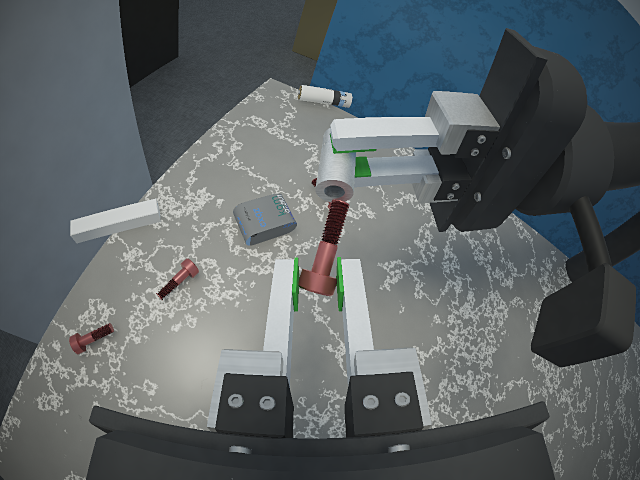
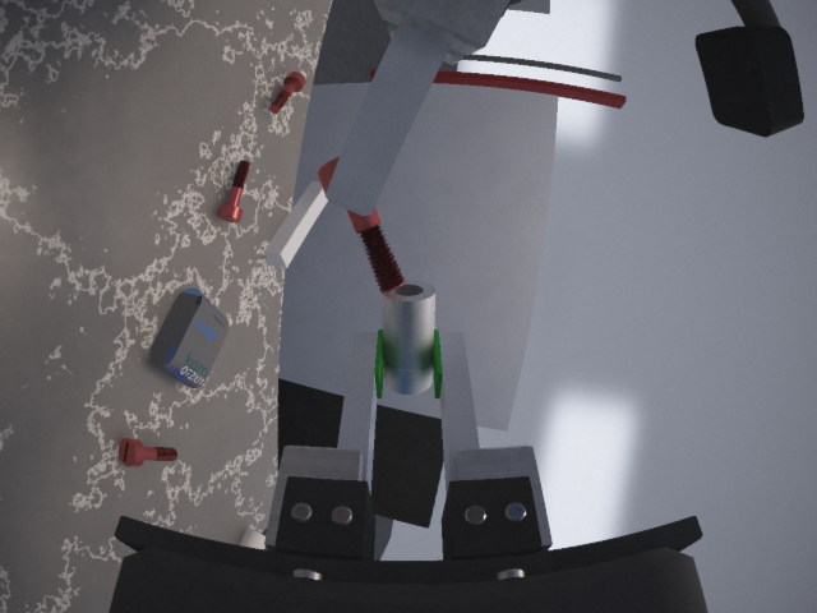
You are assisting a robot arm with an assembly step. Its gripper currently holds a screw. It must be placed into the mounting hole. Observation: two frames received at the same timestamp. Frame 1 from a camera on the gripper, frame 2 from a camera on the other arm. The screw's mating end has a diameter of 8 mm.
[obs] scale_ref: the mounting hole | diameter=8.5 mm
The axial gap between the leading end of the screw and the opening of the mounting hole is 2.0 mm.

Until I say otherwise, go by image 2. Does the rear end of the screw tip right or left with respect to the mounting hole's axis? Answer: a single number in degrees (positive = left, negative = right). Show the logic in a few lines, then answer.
Tip at (393, 287)
20 mm back along its center line: (365, 220)
If it were straight, that would be at (392, 217)
The difference has a component of 27.2 px left
At about 3.75 px/mm, that's 27.2 / 3.75 = 7.3 mm
Its rear end leans asin(7.3 / 20) = 21° that way, so its tip points right
Answer: 21
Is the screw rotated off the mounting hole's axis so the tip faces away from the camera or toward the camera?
Toward
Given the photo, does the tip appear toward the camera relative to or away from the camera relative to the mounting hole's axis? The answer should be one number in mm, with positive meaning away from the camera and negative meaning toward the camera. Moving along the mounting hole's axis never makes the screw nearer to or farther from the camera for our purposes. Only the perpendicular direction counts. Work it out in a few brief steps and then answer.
Image 2: tip at (393, 287), mounting hole at (408, 290)
Image 1: tip at (340, 202), mounting hole at (334, 191)
Let g be the gap along the axis, d the offset away from image 2's camera, and s the offset to the right in image 2
s ≈ -4.3 mm
In image 2 it looks 0.7 mm out along the axis: 0.92 g + 0.39 d + 0.01 s = 0.7
In image 1 it looks 3.1 mm across the axis (right is positive): -1.0 d - 0.06 s = 3.1
Solving: g = 2.0 mm, d = -2.8 mm
Answer: -2.8
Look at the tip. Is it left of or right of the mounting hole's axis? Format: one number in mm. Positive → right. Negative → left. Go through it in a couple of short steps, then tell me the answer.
Tip at (393, 287), mounting hole at (408, 290)
Gap along the axis ≈ 2.0 mm
Pushed straight in, it lands at (393, 294)
Its miss has a component of 15.1 px left
Scale that way ≈ 3.52 px/mm
Offset = 15.1 / 3.52 = 4.3 mm
Answer: -4.3
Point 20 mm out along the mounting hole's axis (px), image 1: (329, 235)
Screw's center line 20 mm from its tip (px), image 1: (327, 248)
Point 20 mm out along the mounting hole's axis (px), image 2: (408, 221)
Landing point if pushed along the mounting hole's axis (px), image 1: (341, 198)
